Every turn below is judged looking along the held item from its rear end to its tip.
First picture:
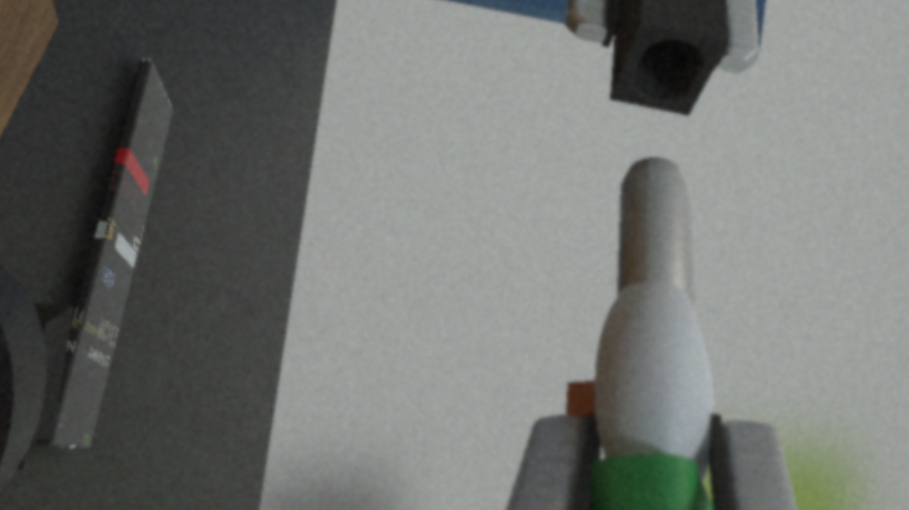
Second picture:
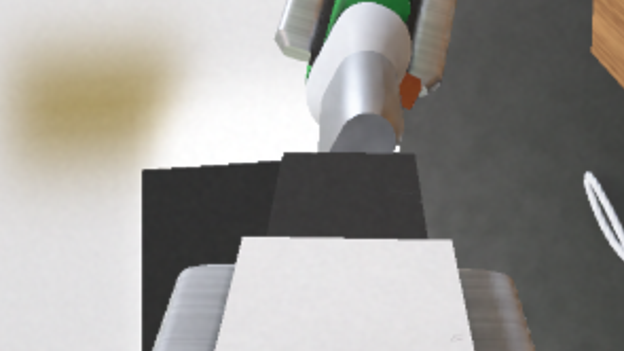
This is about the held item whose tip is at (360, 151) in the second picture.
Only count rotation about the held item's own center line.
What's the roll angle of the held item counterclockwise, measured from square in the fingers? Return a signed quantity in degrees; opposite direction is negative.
+10.2
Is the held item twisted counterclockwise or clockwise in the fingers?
counterclockwise
